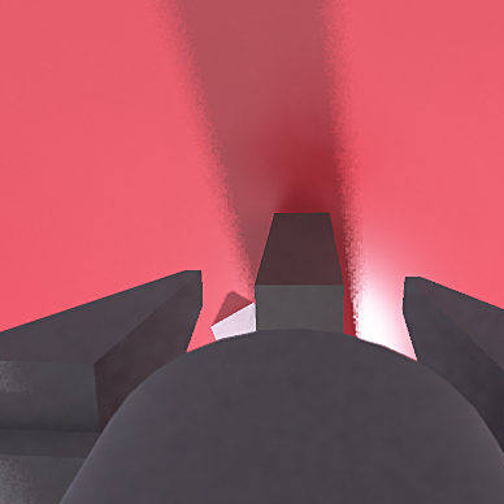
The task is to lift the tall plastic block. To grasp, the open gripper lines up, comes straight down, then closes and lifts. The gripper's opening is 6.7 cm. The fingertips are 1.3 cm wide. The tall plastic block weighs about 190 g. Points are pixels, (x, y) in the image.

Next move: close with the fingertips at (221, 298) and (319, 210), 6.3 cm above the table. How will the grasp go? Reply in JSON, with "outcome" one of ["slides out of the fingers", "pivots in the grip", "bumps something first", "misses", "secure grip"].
{"outcome": "slides out of the fingers"}
